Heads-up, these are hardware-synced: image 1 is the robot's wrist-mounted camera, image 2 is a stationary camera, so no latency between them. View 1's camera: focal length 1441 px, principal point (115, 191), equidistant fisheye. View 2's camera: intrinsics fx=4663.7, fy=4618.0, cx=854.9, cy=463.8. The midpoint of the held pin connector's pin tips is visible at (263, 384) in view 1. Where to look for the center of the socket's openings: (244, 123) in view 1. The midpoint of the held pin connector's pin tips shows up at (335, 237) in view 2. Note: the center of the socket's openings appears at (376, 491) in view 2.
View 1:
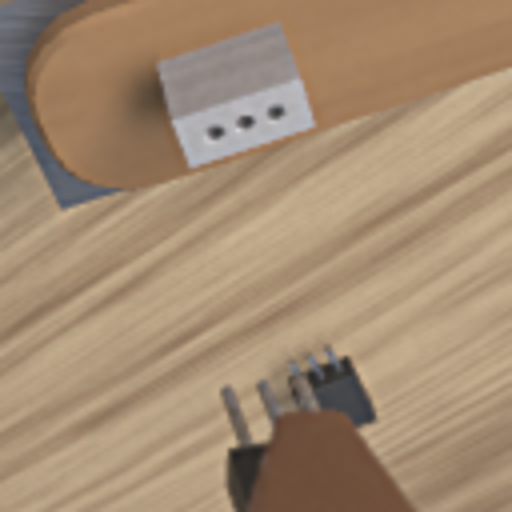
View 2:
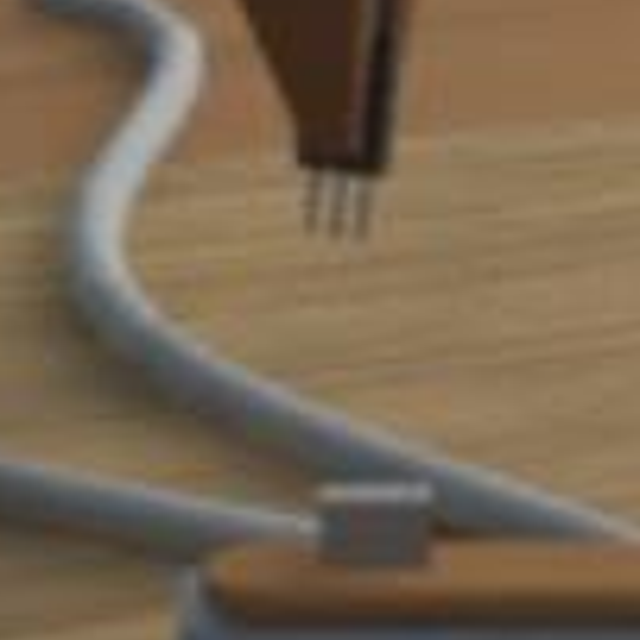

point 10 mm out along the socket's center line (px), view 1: (272, 211)
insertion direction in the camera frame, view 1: [-0.15, -0.69, 0.71]
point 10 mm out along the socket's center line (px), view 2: (377, 391)
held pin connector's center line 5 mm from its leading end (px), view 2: (340, 185)
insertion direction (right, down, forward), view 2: [-0.03, 0.97, 0.22]
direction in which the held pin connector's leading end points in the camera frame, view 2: [-0.11, 0.99, 0.13]
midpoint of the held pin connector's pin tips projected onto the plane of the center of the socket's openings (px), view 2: (333, 490)
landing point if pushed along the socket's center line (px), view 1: (195, 138)

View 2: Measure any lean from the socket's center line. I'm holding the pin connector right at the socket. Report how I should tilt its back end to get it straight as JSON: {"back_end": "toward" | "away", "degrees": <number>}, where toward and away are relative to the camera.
{"back_end": "toward", "degrees": 4.9}

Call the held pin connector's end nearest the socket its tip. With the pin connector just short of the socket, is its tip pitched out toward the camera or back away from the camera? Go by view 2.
Out toward the camera

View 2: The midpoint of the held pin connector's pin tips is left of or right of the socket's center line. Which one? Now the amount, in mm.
4 mm left

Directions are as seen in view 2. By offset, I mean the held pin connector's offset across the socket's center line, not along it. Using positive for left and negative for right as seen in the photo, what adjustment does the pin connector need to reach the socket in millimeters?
-4 mm

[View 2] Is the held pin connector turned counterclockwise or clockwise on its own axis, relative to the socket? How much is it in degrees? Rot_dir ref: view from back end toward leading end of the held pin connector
17.6° clockwise

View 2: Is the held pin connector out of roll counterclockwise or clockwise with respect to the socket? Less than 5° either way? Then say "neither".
clockwise
